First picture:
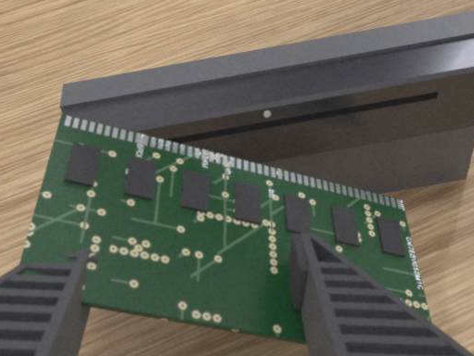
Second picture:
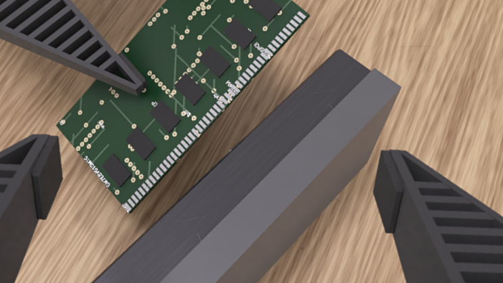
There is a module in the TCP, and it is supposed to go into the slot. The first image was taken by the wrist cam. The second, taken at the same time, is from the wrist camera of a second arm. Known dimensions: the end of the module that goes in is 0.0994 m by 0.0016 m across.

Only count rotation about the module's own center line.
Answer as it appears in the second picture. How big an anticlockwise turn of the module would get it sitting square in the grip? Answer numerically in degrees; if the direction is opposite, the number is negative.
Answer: -16

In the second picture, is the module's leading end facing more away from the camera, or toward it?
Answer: toward
